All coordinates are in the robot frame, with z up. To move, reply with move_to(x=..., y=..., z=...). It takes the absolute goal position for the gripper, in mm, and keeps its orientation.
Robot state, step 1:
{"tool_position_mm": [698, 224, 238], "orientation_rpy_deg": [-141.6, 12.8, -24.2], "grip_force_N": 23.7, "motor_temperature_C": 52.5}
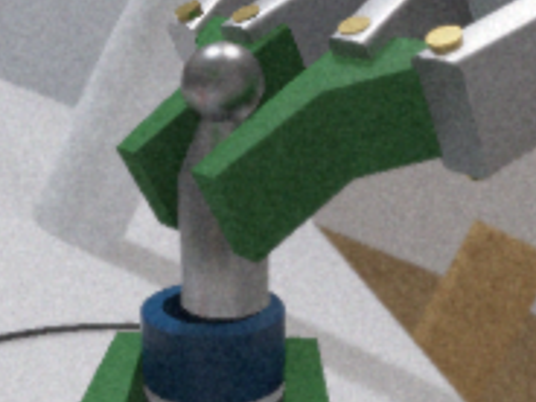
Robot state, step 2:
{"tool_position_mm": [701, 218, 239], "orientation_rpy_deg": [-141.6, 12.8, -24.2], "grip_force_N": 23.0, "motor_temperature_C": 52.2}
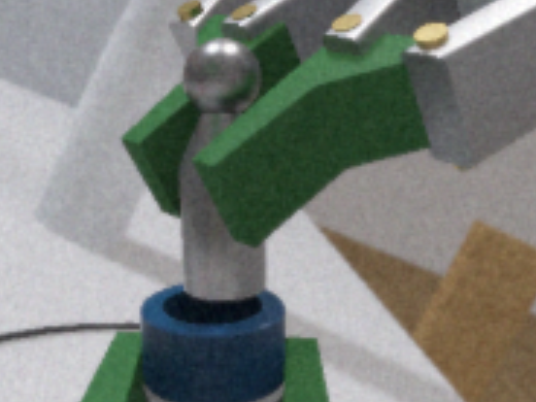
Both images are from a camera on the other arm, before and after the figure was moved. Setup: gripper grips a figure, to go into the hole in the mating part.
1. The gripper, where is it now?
[701, 218, 239]
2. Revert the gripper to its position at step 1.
move_to(x=698, y=224, z=238)
